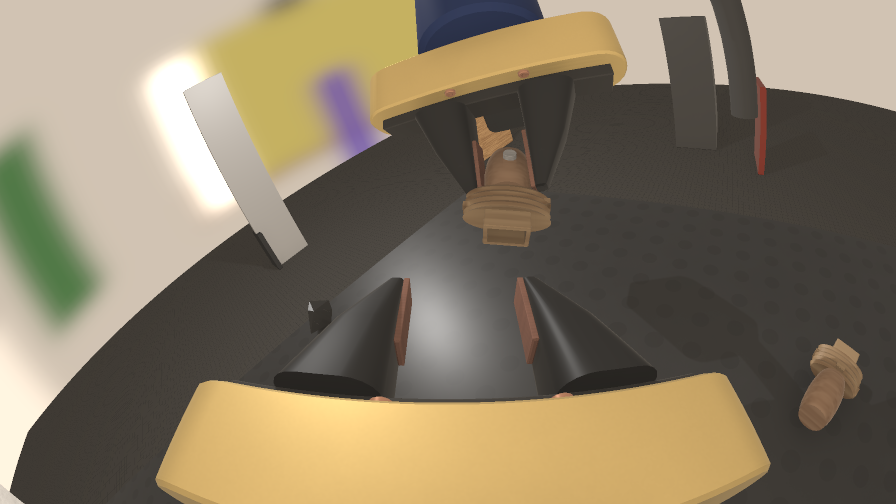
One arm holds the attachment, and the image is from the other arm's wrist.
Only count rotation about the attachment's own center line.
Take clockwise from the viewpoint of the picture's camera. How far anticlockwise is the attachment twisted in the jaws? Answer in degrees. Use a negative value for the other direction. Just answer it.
-18
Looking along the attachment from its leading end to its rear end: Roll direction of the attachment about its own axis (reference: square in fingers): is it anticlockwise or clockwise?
Clockwise
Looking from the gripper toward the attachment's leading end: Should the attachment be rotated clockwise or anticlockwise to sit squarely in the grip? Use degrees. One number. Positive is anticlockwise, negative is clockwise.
-18
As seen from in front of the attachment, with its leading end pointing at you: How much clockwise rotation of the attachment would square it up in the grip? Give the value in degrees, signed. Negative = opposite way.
-18
